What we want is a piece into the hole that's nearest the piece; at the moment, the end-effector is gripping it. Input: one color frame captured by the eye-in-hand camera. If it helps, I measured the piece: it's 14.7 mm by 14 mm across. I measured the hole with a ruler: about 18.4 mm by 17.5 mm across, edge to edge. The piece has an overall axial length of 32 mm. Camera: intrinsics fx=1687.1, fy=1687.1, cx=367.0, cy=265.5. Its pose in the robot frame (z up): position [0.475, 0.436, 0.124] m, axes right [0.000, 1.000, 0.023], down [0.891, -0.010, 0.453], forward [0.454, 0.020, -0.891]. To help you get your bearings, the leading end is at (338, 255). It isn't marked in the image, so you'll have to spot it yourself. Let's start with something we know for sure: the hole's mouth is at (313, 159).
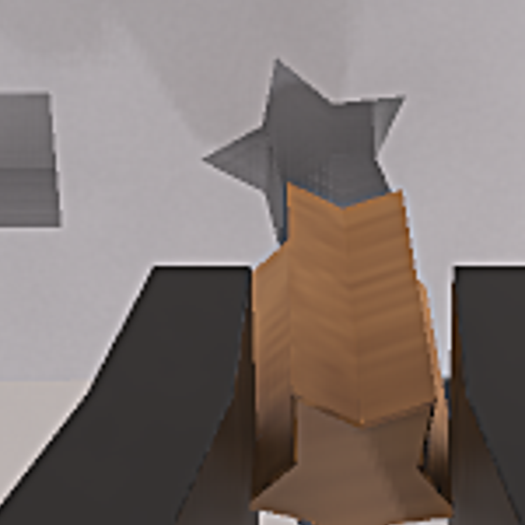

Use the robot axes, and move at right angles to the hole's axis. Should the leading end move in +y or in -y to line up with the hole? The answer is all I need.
-y

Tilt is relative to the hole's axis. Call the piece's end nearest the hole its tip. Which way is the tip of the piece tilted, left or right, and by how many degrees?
Left, 2 degrees

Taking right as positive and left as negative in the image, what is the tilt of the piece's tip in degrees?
-2°

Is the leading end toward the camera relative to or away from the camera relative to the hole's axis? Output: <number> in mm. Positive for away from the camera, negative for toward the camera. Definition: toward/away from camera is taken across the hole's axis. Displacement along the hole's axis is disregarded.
3

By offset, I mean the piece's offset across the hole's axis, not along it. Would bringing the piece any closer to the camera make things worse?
No

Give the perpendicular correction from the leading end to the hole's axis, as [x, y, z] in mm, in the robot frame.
[-3.4, -2.0, 0.0]

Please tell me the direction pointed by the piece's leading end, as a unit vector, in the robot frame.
[0.00, -0.03, -1.00]

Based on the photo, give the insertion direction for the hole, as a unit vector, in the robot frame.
[0.00, 0.00, -1.00]

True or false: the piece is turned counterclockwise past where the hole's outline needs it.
True

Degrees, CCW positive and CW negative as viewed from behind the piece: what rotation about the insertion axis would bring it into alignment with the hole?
-13°

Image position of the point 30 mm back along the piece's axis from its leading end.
(354, 463)

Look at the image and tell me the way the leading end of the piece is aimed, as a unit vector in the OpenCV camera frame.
[-0.05, -0.45, 0.89]

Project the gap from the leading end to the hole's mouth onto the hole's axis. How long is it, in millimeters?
12 mm

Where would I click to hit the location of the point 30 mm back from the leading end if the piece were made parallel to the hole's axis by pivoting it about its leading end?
(341, 463)
